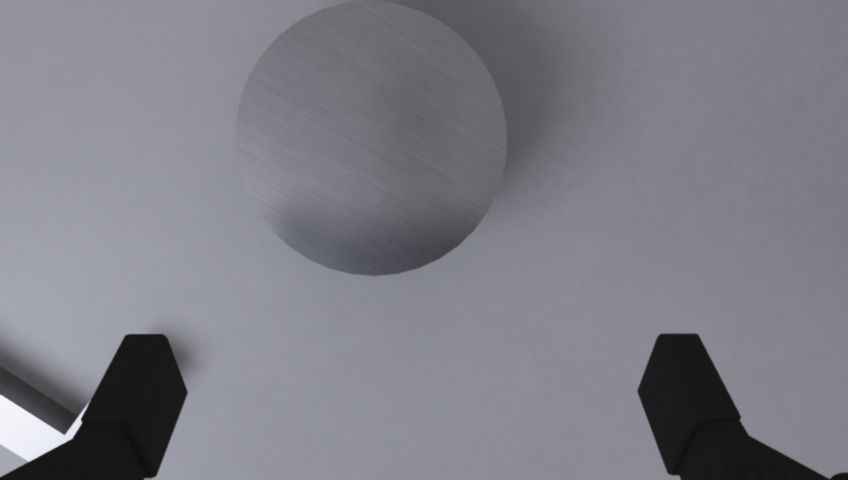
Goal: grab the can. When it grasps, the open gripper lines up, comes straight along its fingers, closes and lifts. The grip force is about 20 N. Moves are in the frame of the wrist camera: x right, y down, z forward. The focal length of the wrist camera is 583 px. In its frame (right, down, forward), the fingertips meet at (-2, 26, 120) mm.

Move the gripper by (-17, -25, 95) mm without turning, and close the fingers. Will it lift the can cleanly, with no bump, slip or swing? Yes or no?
No

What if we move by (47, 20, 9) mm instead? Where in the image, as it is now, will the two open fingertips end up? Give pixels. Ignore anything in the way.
(409, 448) and (842, 445)

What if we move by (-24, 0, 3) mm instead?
(73, 361) and (528, 360)

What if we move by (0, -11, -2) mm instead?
(174, 314) and (650, 313)

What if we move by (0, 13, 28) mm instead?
(225, 393) and (604, 391)

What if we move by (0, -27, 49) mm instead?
(250, 233) and (582, 234)

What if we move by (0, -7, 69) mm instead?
(269, 297) and (565, 297)
